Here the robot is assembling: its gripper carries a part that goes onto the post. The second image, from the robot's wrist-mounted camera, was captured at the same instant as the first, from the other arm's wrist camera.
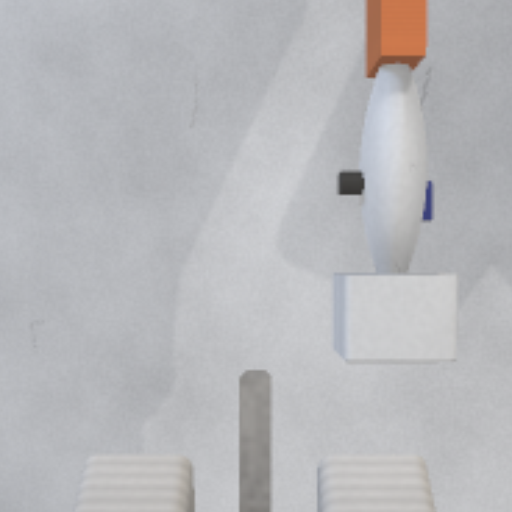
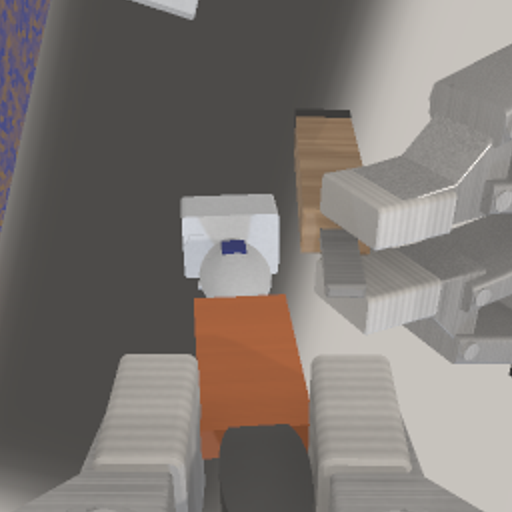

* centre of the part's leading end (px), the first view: (390, 356)
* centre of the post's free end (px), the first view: (256, 370)
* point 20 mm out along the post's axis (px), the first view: (256, 145)
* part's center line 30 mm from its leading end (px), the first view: (394, 73)
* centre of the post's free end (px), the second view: (346, 292)
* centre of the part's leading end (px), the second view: (228, 224)
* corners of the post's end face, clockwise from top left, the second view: (329, 288), (363, 289), (362, 296), (329, 295)
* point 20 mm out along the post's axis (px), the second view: (354, 347)
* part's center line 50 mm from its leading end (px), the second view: (249, 381)
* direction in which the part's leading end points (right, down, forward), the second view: [-0.09, -0.61, 0.79]
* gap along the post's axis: 1.7 mm
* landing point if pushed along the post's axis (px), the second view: (228, 221)
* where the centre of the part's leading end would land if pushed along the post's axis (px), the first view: (390, 371)
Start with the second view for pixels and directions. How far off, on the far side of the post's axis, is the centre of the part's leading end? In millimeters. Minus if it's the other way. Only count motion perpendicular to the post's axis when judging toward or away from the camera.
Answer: -16.5
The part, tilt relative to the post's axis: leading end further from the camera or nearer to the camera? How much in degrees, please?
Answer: nearer, 1°
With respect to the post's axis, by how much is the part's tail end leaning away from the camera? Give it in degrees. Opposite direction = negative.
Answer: 1
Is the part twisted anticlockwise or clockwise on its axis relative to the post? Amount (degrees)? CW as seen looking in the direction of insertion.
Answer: anticlockwise, 1°
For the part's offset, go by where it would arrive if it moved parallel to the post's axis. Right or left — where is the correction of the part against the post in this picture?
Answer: Right
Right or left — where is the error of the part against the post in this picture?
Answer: Left
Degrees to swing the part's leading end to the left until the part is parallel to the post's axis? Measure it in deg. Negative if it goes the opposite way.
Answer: -6
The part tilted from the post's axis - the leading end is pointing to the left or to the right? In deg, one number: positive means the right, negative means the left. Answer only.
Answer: -6
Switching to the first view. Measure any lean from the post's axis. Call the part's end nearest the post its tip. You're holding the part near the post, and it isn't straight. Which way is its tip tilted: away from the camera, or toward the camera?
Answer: away
